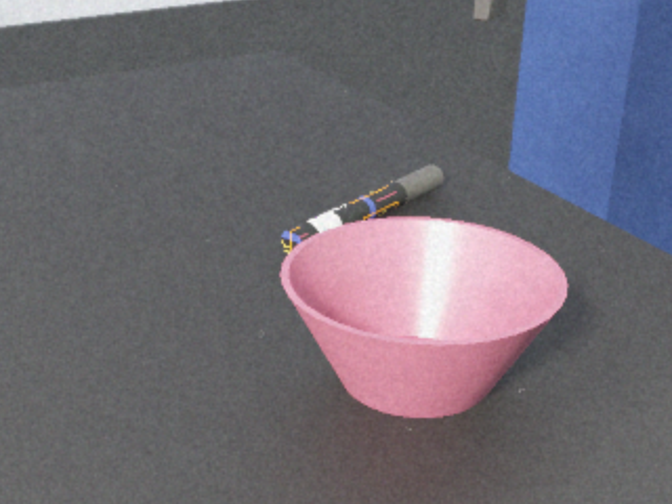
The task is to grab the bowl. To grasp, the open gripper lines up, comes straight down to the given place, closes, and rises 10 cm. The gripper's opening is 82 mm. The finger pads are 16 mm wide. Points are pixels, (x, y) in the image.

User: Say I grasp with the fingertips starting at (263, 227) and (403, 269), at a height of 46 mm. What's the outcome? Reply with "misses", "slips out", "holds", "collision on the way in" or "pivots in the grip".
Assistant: pivots in the grip
